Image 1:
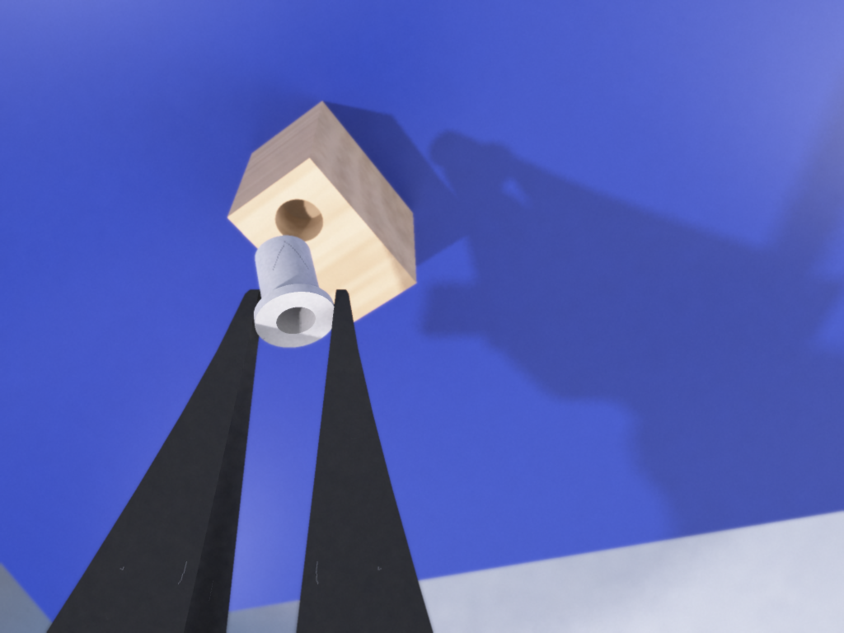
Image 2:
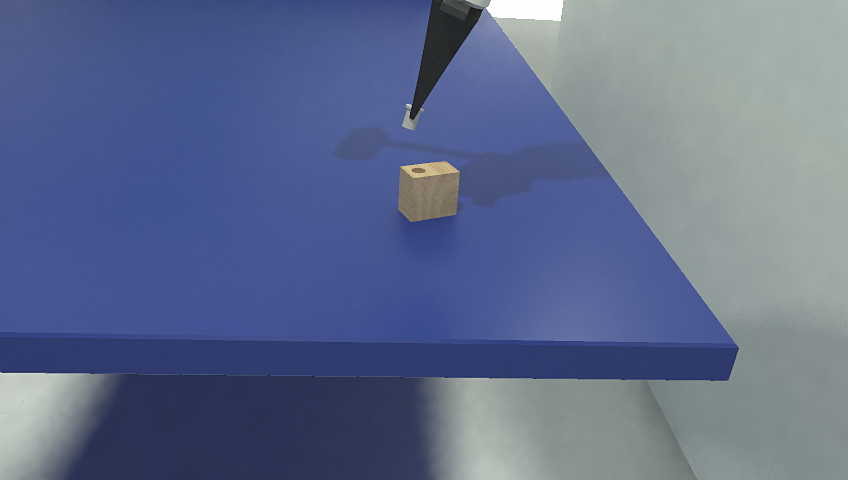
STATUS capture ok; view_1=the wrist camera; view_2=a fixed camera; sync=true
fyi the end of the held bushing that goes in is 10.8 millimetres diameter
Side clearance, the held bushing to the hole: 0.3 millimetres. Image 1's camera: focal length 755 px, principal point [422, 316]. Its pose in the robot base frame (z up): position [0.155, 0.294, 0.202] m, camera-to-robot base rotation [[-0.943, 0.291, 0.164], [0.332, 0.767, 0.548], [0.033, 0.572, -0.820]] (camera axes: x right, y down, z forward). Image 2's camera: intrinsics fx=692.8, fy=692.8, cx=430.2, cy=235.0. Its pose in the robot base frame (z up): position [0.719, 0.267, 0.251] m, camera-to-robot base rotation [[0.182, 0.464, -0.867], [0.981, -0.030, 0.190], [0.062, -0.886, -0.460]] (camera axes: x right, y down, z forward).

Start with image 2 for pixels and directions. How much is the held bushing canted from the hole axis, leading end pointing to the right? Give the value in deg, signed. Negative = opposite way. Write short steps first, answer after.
Leading end at [408, 127]
10 mm back along its center line: [412, 115]
If it were straight, that would be at [408, 115]
The difference has a component of 3.3 px to the right
At about 1.27 px/mm, that's 3.3 / 1.27 = 2.6 mm
Its back end leans asin(2.6 / 10) = 15° that way, so its leading end points to the left
Answer: -15
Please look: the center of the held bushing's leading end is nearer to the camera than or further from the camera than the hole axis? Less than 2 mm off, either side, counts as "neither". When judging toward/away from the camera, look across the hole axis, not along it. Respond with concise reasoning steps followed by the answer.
Image 2: leading end at [408, 127], hole at [418, 170]
Image 1: leading end at [283, 256], hole at [299, 220]
Let g be the gap along the axis, d the offset away from image 2's camera, and s the offset to the right in image 2
s ≈ -9.9 mm
In image 2 it looks 33.0 mm out along the axis: 0.93 g + 0.38 d = 33.0
In image 1 it looks -1.6 mm across the axis (right is positive): 0.91 d + 0.42 s = -1.6
Solving: g = 34.3 mm, d = 2.8 mm
Answer: Further
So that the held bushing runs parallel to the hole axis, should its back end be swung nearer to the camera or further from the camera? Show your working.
If it were straight, the held bushing would be seen about 71° from end-on
It's seen about 82° from end-on
Its back end leans 82 - 71 = 11° further from the camera, so its leading end points nearer to the camera
Answer: Nearer
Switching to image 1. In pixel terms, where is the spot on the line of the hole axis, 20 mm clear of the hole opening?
[290, 263]
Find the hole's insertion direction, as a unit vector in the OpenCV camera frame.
[-0.03, -0.57, 0.82]
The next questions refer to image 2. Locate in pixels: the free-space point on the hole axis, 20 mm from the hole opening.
[419, 147]
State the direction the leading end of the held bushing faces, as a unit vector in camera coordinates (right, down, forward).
[-0.31, 0.91, 0.27]
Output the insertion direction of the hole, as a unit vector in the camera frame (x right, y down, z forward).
[-0.06, 0.89, 0.46]
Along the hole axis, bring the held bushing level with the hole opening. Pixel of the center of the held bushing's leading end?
[406, 168]
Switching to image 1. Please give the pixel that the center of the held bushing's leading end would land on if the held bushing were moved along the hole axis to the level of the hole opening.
[300, 181]
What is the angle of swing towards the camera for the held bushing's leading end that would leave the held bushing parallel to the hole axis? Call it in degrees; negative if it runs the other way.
-9
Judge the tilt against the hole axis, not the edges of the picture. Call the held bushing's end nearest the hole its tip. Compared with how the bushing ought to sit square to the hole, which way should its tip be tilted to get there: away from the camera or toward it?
Away from the camera
